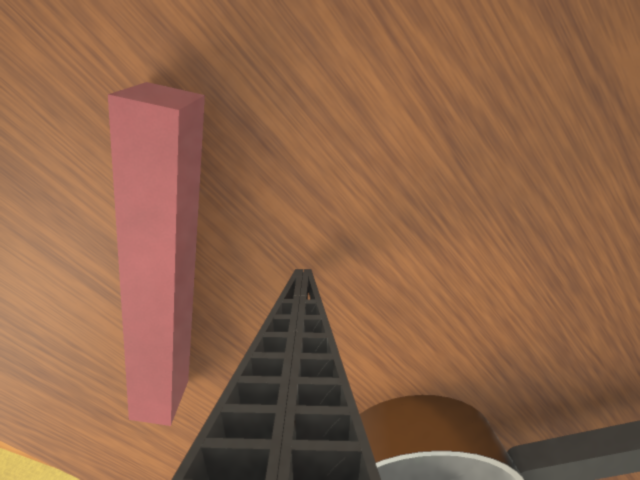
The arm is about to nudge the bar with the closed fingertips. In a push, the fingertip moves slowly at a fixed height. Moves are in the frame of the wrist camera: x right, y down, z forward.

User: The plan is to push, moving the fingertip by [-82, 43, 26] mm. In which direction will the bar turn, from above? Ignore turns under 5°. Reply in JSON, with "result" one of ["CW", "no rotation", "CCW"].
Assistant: {"result": "CW"}

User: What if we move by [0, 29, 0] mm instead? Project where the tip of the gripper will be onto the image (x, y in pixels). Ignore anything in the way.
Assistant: [303, 337]
